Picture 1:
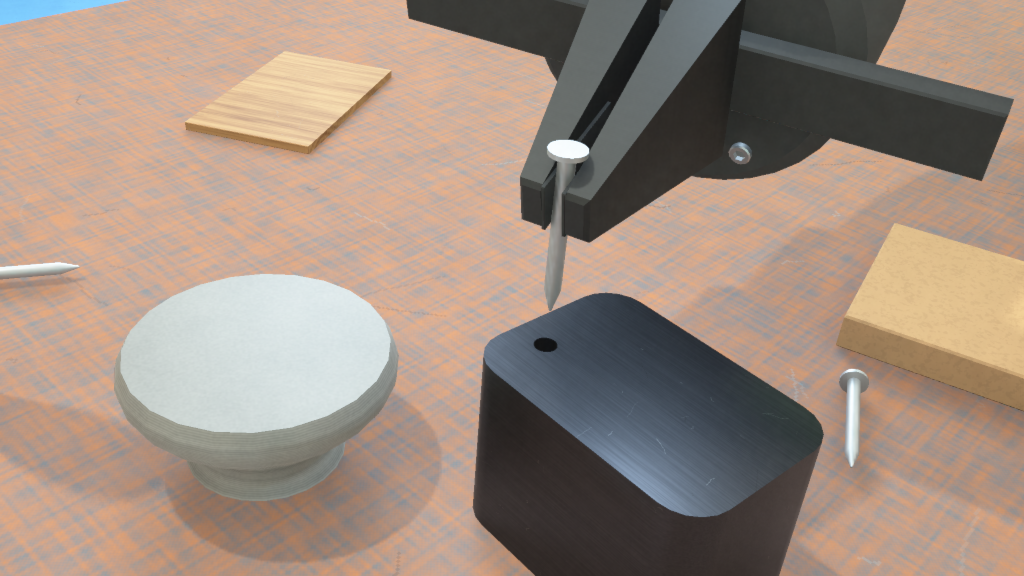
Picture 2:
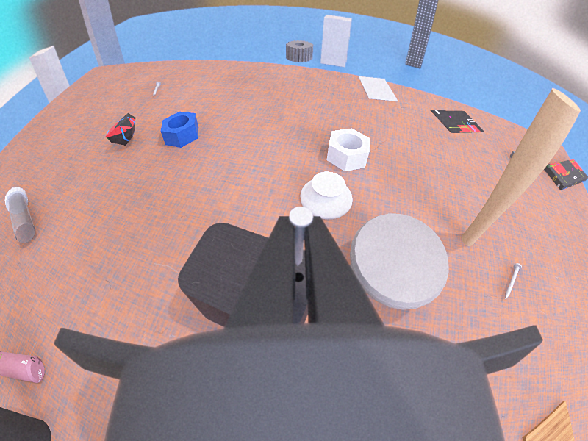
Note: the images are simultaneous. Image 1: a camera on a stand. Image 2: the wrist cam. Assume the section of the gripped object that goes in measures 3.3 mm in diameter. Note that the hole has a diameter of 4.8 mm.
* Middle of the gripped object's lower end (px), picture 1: (550, 310)
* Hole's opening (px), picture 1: (545, 344)
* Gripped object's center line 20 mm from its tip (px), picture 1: (560, 219)
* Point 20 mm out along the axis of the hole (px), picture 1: (555, 259)
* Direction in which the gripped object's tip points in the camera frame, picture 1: [-0.07, 0.83, 0.55]
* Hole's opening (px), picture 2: (298, 277)
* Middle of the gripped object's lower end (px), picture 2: (297, 265)
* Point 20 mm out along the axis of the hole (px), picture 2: (300, 255)
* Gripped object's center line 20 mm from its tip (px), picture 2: (299, 239)
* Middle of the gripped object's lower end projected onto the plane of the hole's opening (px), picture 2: (296, 274)
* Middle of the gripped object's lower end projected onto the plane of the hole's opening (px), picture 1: (545, 348)

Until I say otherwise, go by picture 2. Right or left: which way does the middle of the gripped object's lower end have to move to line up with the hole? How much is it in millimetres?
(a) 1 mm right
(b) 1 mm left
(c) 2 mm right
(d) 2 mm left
a

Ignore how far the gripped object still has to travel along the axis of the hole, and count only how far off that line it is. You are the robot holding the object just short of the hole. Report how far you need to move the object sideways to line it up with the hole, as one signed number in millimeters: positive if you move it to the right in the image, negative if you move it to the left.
+1 mm

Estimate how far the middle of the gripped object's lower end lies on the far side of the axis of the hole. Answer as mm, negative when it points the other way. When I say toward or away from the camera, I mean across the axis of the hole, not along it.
+1

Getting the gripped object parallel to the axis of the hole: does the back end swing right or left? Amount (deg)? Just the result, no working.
0.0 degrees
